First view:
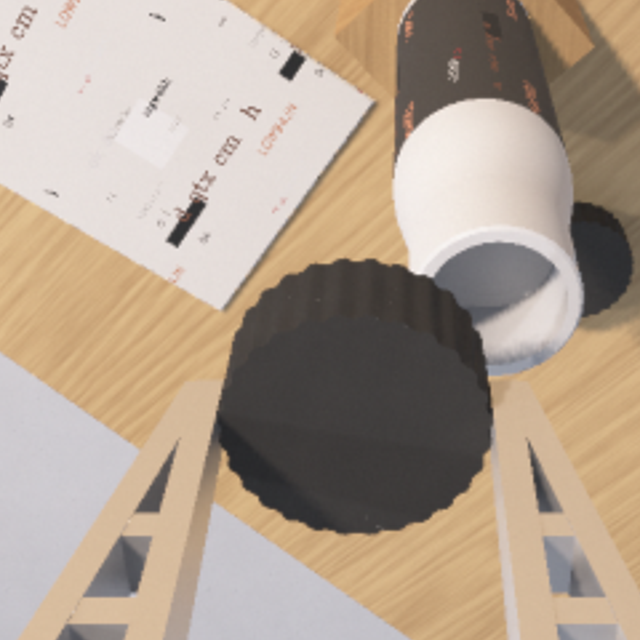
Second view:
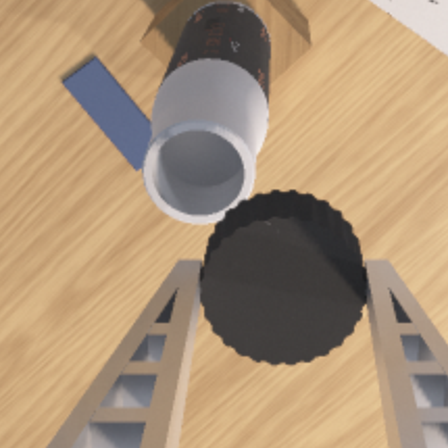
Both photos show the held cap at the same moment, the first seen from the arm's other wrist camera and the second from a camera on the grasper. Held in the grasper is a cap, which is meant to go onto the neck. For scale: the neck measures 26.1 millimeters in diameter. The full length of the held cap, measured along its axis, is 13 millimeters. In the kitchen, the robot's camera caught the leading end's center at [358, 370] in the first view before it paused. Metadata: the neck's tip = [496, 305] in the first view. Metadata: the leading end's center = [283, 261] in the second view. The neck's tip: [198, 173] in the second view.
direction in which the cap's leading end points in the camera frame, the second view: [0.00, -0.32, 0.95]
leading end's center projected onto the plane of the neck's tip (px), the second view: [282, 203]
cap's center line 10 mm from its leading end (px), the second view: [283, 285]
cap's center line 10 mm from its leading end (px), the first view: [356, 417]
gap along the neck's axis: 28.8 mm
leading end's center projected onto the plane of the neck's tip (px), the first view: [365, 260]
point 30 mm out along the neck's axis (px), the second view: [186, 230]
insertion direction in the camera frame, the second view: [-0.01, -0.32, 0.95]

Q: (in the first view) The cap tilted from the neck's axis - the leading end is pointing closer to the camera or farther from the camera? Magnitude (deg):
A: 0°

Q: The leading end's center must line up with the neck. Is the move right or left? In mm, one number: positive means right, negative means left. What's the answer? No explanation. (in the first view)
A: 19.1

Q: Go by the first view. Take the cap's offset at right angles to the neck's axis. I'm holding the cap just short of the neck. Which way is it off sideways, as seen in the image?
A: Left.

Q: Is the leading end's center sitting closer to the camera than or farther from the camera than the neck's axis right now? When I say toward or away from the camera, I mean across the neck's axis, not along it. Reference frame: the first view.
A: closer

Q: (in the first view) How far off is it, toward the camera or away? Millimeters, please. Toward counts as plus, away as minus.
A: +8.5 mm

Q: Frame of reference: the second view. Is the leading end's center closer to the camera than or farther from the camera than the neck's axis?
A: farther

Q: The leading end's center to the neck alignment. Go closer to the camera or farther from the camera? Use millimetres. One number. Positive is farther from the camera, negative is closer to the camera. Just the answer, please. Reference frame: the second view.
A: -5.6
